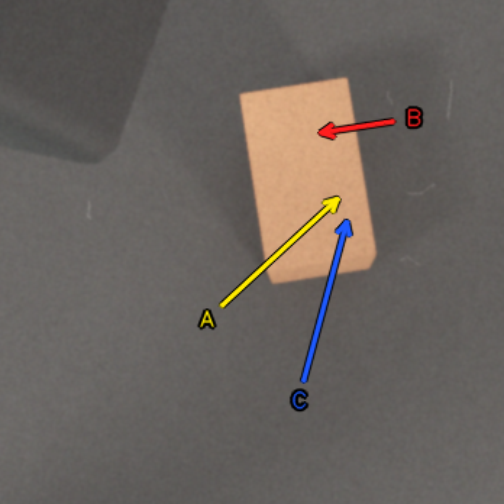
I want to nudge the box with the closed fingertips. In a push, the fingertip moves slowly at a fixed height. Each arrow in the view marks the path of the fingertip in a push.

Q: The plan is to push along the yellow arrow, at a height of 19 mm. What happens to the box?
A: It slides, and turns counterclockwise by about 50° (seen from above).
